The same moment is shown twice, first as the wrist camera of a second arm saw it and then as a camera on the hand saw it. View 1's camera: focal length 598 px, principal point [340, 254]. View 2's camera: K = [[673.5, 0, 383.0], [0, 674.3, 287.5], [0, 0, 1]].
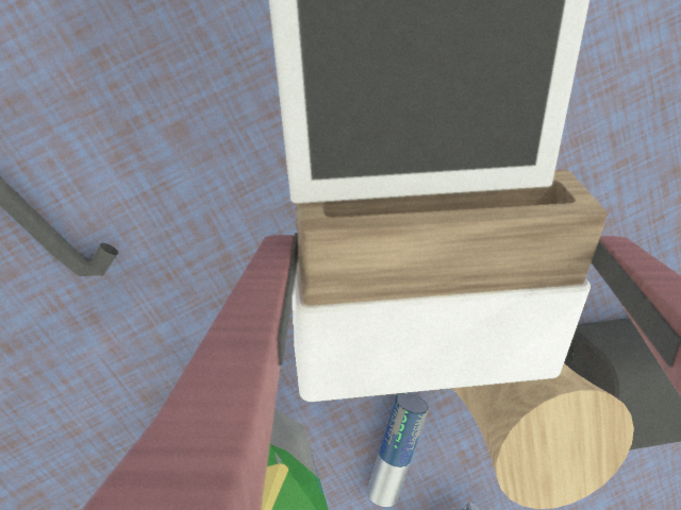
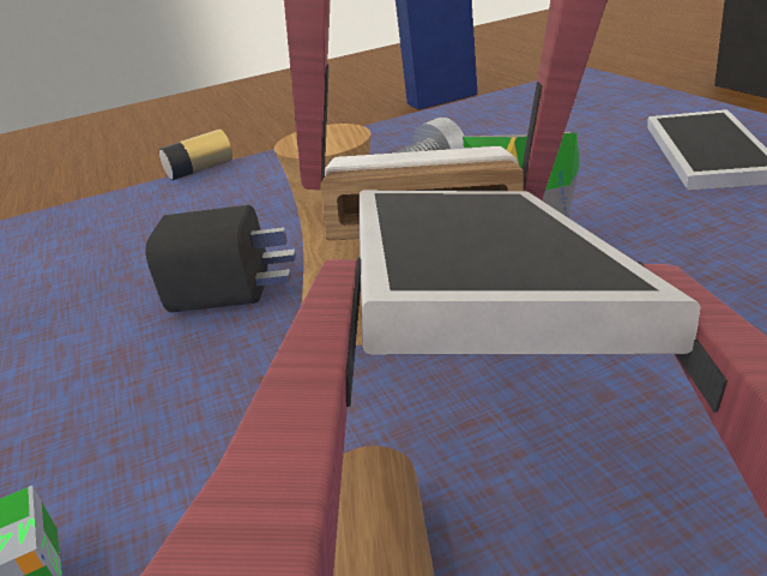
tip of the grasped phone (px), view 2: [444, 205]
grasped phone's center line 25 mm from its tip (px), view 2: [456, 221]

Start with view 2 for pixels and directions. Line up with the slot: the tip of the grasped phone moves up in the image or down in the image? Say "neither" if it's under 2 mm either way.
neither

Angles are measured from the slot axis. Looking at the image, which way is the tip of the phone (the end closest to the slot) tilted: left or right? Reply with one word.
left

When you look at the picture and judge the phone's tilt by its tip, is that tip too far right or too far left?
The tip is too far left.
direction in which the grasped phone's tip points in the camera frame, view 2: [-0.04, -0.29, 0.95]
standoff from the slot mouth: 4.1 mm

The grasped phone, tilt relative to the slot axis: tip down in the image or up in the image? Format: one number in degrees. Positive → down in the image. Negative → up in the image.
+1
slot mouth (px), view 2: [422, 205]
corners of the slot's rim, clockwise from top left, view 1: [319, 192], [558, 179], [578, 202], [324, 218]

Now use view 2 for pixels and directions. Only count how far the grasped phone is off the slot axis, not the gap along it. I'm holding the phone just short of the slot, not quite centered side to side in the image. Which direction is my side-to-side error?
Rightward.

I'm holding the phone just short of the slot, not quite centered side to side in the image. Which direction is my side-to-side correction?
Leftward.
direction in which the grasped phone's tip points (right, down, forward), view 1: [0.04, 0.79, 0.61]
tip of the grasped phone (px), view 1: [419, 183]
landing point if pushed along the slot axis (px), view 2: [444, 202]
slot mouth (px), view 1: [448, 197]
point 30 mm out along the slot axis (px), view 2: [425, 225]
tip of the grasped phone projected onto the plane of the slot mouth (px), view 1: [417, 200]
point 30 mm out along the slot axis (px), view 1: [469, 56]
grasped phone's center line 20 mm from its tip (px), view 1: [423, 90]

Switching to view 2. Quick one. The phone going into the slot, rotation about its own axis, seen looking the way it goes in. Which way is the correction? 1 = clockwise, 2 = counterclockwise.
2

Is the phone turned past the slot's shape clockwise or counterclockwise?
clockwise

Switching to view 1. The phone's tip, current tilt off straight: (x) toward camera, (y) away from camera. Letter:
y

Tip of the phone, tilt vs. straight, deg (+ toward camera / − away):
-2°
